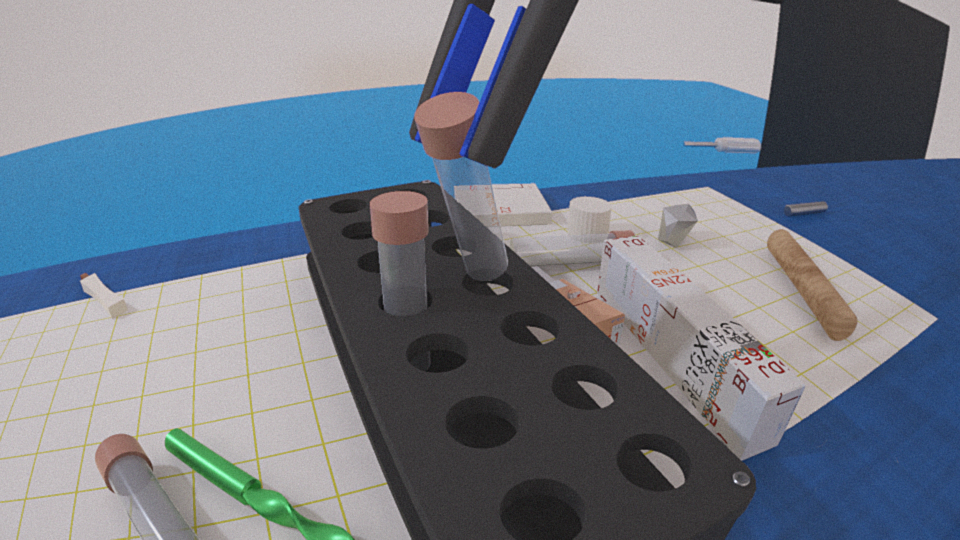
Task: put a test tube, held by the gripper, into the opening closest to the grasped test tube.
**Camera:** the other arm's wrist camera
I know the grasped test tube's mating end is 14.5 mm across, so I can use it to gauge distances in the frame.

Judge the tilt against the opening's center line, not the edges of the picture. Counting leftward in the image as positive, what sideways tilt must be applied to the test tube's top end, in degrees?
-10°
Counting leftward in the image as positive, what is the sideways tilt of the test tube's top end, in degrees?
10°
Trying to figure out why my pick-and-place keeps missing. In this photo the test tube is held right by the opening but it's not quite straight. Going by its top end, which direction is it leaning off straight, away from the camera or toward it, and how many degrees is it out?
Toward the camera, 20°
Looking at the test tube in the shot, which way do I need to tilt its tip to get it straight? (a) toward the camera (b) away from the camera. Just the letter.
a
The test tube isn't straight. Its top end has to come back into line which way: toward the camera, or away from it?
away
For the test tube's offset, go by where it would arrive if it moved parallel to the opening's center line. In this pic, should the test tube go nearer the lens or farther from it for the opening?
Farther
